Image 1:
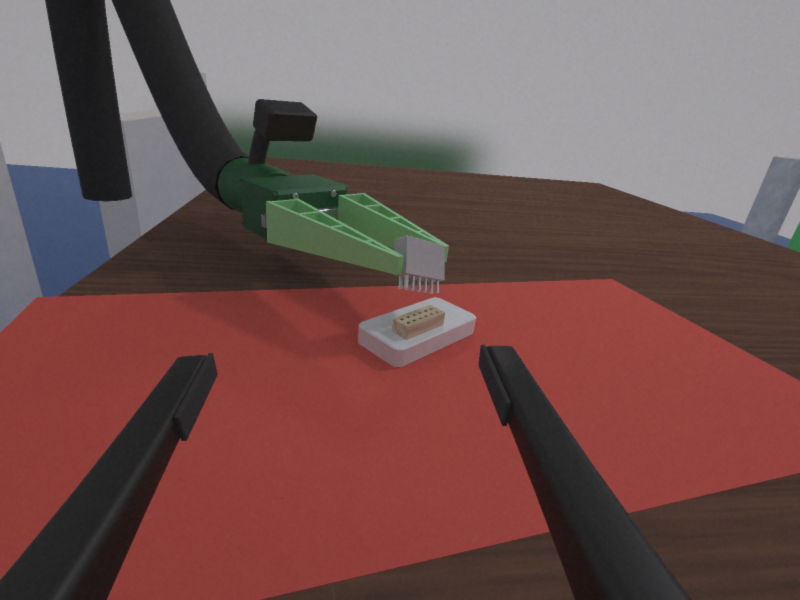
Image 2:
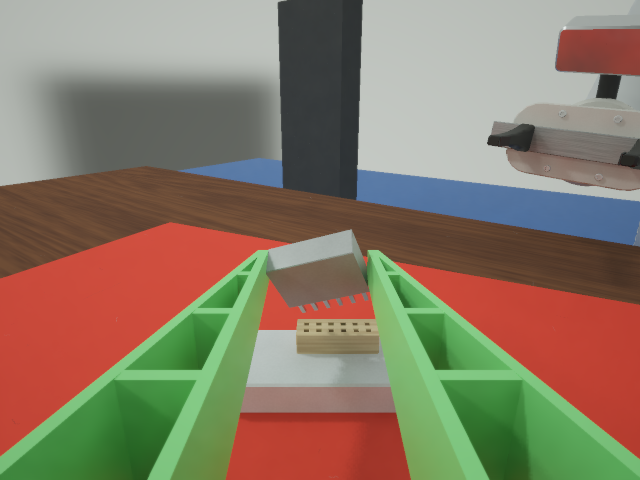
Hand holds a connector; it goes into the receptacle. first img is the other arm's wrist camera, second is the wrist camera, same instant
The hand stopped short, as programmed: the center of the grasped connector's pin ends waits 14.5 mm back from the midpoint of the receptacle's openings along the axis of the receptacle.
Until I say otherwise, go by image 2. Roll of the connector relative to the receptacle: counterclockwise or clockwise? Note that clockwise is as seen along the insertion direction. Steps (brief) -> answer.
Across its lower end, its midline runs from (302, 306) to (368, 293)
Matched to the receptacle, that would run from (302, 308) to (367, 290)
So it's rolled about 5° clockwise
Final answer: Clockwise
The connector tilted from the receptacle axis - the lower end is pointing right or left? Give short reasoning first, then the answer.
Lower end at (334, 299)
20 mm back along its center line: (317, 268)
If it were straight, that would be at (335, 252)
The difference has a component of 16.9 px left
At about 2.71 px/mm, that's 16.9 / 2.71 = 6.2 mm
Its top leans asin(6.2 / 20) = 18° that way, so its lower end points right
Final answer: Right
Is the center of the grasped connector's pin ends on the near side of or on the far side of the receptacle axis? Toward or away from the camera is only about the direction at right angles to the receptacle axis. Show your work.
Image 2: lower end at (334, 299), receptacle at (337, 326)
Image 1: lower end at (419, 290), receptacle at (419, 315)
Let g be the gap along the axis, d the offset away from image 2's camera, and s the offset to the right in image 2
s ≈ -1.2 mm
In image 2 it looks 10.4 mm out along the axis: 0.86 g + 0.51 d = 10.4
In image 1 it looks 14.6 mm out along the axis: 0.9 g - 0.3 d - 0.32 s = 14.6
Solving: g = 14.5 mm, d = -4.0 mm
Final answer: Near side
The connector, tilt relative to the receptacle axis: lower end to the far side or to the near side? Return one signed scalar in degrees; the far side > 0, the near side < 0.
27
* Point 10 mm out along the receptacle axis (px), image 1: (421, 300)
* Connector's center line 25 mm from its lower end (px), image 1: (420, 250)
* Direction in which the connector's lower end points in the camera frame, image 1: [-0.03, 0.99, -0.13]
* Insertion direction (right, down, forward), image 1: [-0.09, 0.90, 0.42]
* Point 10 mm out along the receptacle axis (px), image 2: (337, 305)
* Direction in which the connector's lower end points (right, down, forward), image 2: [0.33, 0.66, 0.68]
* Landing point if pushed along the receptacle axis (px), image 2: (334, 332)
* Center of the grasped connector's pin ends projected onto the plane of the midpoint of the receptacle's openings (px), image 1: (416, 312)
